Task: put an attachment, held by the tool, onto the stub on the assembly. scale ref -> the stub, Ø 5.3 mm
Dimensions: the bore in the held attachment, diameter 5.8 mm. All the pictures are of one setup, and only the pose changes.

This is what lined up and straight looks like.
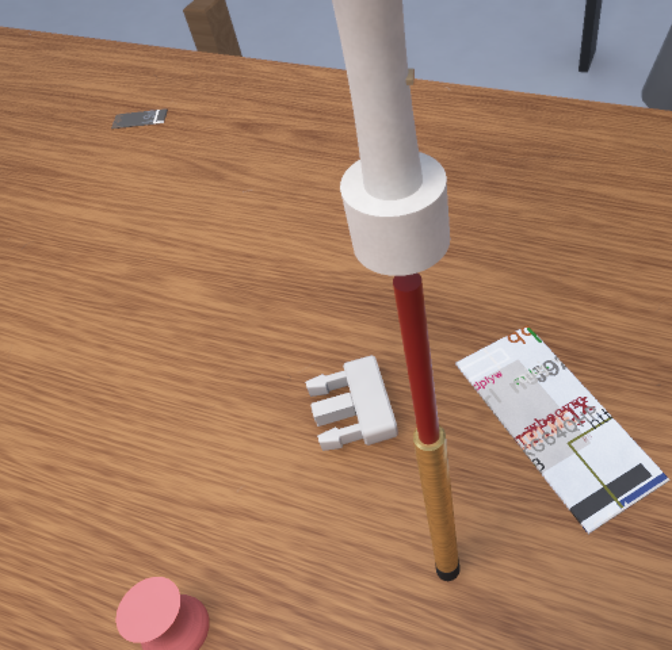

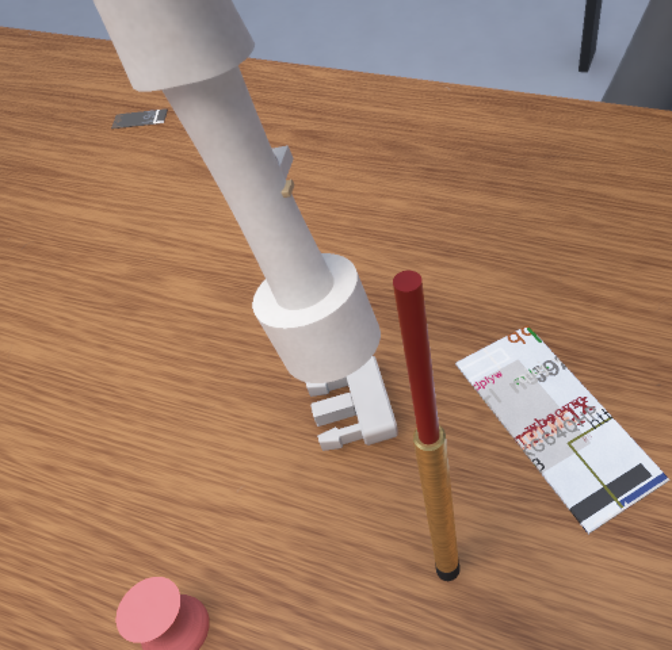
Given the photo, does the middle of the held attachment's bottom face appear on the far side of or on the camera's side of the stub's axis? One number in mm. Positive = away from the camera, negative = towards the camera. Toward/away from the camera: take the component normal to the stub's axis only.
-12.6
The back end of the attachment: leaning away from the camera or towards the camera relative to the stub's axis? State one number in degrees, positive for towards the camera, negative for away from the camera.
-7
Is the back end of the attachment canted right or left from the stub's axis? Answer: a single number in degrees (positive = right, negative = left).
-8
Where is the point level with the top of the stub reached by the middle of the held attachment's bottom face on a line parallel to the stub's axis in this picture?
x=334, y=351
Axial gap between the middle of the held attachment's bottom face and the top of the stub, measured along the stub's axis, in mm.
1.6 mm

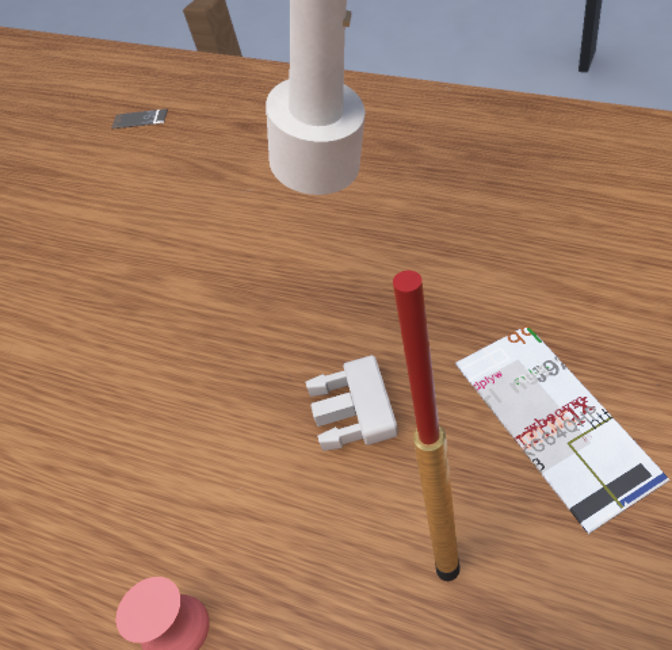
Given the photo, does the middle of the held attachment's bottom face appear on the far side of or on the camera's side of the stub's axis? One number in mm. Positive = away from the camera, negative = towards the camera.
+22.2
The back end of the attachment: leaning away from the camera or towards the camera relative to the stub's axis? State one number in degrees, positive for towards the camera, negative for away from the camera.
+10
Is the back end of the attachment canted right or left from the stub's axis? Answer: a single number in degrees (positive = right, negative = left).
+12
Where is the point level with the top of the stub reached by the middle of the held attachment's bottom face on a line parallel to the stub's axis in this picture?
x=328, y=214
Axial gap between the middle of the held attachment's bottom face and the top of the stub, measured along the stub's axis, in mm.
12.6 mm

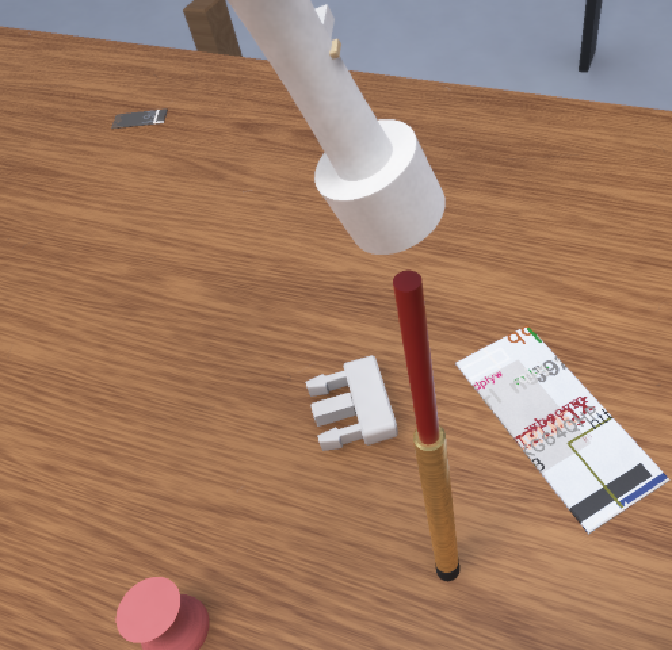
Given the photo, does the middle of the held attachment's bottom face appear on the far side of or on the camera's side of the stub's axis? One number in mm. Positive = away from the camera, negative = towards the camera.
0.0
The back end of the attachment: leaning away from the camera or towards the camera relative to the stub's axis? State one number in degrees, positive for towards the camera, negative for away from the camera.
+2
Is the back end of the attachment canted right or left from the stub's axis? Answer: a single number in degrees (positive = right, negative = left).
-17
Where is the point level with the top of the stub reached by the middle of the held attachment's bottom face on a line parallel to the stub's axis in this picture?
x=407, y=280
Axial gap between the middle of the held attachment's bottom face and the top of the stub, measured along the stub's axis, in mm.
15.4 mm
